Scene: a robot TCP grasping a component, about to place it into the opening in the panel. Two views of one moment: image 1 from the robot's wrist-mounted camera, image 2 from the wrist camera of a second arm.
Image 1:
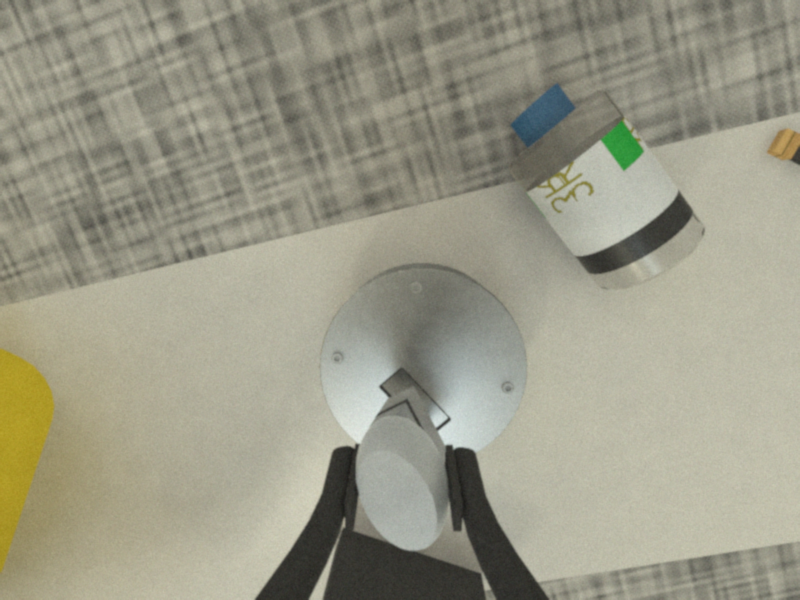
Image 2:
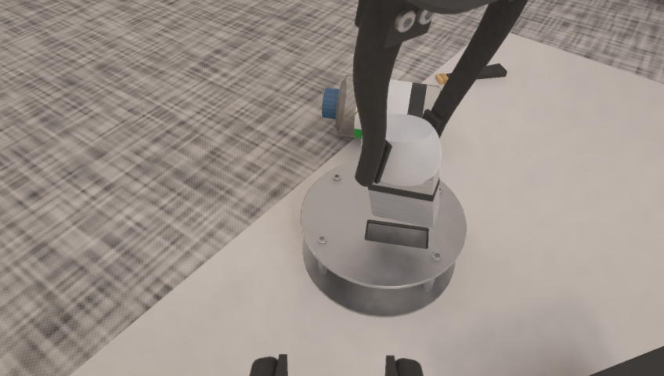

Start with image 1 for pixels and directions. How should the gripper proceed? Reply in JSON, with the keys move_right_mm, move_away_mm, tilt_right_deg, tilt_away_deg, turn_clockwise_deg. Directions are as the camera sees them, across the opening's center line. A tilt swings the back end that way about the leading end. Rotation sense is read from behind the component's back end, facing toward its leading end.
{"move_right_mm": -1.7, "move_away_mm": -1.6, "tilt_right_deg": 6, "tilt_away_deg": 8, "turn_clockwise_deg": -13}
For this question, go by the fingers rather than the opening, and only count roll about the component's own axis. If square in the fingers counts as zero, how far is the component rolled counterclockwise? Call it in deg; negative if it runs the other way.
29
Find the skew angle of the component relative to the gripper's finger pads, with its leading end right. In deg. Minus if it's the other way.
8
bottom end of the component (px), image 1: (419, 425)
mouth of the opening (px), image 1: (415, 403)
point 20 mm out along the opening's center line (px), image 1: (414, 425)
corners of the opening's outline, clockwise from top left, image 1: (381, 386), (401, 369), (449, 419), (428, 436)
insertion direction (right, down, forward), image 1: [0.05, -0.17, 0.98]
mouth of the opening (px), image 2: (396, 233)
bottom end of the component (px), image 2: (405, 213)
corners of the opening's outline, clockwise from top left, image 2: (368, 220), (427, 228), (426, 247), (366, 238)
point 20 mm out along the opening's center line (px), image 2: (401, 209)
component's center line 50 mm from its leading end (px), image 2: (399, 134)
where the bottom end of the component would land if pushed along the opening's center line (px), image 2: (401, 234)
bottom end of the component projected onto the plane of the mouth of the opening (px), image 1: (418, 406)
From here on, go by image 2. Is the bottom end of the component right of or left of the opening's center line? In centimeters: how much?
right, 0.23 cm
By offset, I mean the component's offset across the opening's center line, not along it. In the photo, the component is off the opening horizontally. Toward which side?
The right side
